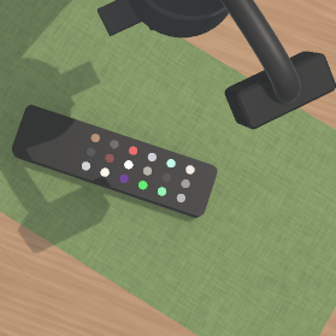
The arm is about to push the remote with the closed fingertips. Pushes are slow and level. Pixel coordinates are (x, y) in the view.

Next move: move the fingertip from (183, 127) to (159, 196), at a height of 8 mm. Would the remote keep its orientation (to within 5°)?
No.
